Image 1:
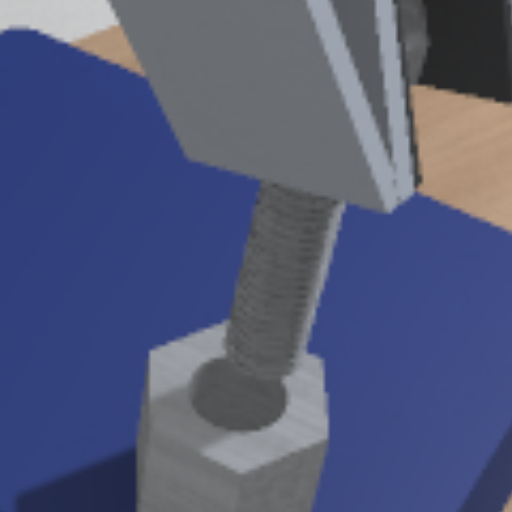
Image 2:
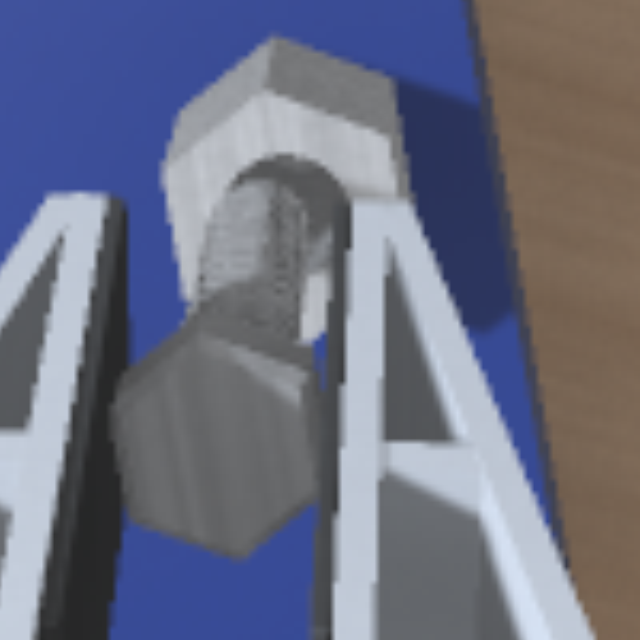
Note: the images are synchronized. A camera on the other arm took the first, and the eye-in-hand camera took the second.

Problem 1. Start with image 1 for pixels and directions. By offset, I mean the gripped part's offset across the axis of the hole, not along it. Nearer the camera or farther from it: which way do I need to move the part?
Nearer the camera.
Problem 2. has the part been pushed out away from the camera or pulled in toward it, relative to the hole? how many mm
pushed out away from the camera, 0.7 mm
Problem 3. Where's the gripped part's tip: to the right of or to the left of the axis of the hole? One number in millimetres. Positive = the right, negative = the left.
1.2
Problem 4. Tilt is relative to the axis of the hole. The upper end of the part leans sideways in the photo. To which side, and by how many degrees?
Right, 2°
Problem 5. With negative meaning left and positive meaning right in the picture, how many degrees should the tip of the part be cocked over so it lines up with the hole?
2°
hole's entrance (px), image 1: (237, 393)
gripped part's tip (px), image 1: (262, 351)
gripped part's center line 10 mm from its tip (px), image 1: (285, 261)
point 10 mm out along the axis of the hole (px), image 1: (254, 304)
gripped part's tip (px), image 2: (260, 230)
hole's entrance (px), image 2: (285, 217)
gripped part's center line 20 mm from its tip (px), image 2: (238, 348)
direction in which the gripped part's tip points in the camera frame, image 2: [0.01, -0.07, 1.00]
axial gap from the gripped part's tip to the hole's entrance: 4.4 mm
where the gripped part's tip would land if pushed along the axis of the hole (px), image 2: (264, 205)
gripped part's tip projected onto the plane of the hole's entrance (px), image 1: (255, 389)
